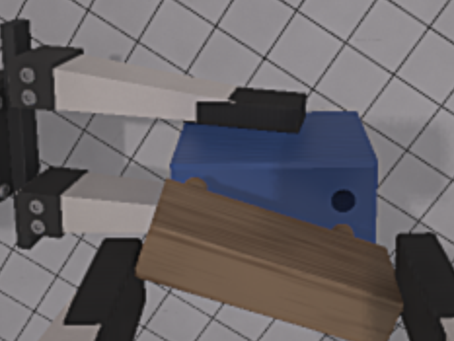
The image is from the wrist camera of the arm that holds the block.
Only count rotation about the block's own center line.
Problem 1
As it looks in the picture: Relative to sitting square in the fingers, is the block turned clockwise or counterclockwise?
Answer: Clockwise

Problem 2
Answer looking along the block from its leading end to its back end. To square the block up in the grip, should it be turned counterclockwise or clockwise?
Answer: Clockwise

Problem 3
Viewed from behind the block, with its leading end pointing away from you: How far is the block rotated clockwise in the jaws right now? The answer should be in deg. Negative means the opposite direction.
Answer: 20

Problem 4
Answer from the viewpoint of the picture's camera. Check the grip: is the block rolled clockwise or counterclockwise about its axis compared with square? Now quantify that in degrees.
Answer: Clockwise, 20°
